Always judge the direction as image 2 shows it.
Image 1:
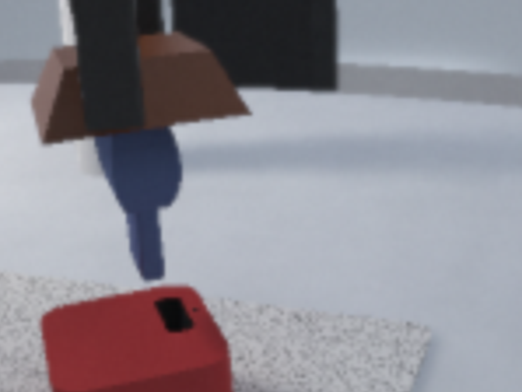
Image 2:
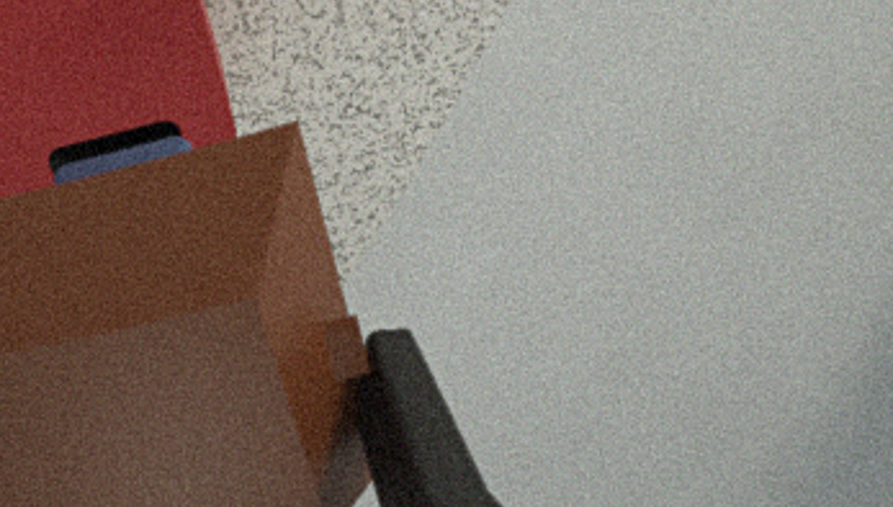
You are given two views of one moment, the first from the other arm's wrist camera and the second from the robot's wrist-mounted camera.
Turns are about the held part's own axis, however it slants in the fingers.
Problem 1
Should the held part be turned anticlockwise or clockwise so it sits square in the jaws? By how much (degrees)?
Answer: 17° clockwise
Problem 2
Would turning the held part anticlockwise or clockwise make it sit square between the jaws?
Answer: Clockwise
